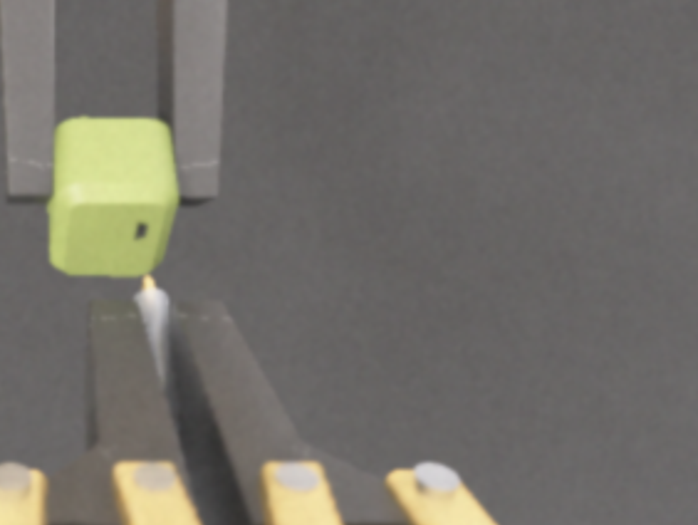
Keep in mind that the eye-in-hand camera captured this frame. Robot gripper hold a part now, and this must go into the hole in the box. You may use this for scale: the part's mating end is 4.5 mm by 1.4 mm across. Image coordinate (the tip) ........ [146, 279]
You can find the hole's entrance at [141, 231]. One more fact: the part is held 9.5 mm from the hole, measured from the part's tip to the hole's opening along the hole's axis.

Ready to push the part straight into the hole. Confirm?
Yes. It's lined up and straight, so slide it straight in.
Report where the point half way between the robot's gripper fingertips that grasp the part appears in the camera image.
[151, 351]
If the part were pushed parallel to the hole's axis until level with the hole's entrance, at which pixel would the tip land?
[141, 231]
